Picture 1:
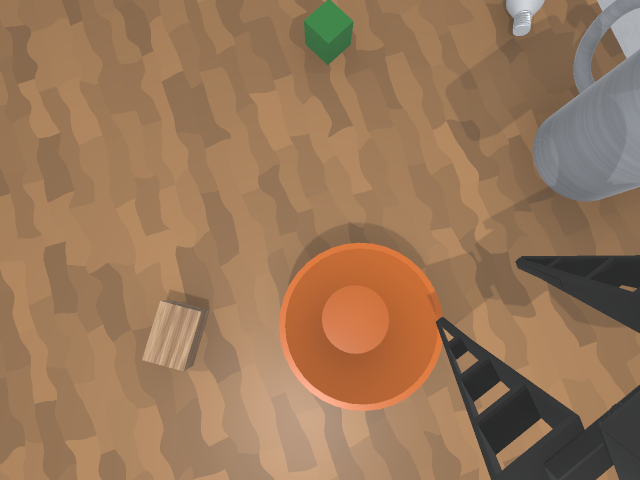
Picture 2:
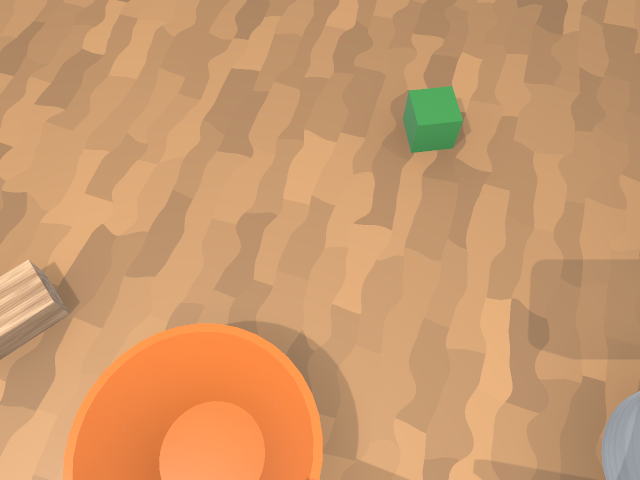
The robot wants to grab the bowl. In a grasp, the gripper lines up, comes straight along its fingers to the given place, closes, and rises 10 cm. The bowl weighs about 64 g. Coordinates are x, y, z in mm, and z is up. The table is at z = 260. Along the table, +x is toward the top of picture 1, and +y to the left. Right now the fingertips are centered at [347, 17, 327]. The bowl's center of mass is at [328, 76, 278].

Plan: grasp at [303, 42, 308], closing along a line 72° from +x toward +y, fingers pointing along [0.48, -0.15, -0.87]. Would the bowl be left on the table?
Yes.
